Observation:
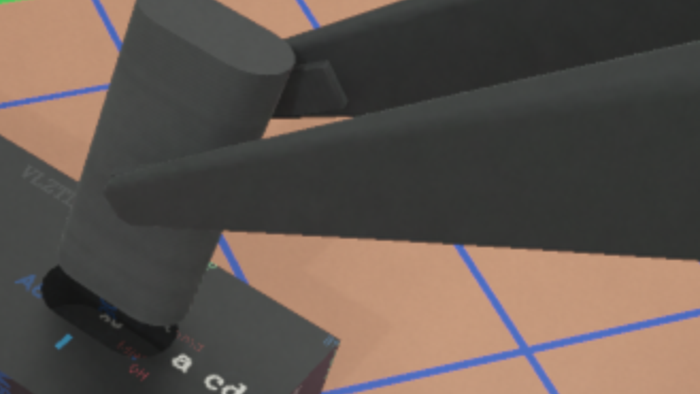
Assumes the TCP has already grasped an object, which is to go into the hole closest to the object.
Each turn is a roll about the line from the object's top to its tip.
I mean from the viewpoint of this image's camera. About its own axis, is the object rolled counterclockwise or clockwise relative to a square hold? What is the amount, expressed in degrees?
8° clockwise
